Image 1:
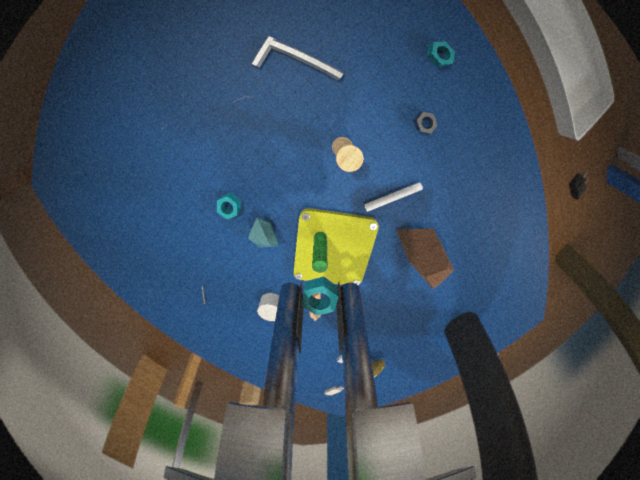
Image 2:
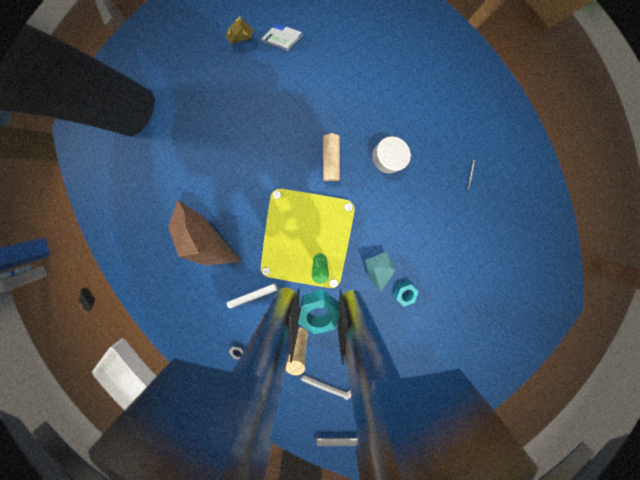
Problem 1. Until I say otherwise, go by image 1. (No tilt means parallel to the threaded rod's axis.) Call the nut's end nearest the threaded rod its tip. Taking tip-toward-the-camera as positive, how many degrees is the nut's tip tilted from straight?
-8 degrees
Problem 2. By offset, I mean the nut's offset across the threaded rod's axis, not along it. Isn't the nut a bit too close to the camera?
Yes
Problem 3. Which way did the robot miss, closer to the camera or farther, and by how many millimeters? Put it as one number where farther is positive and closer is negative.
-7 mm
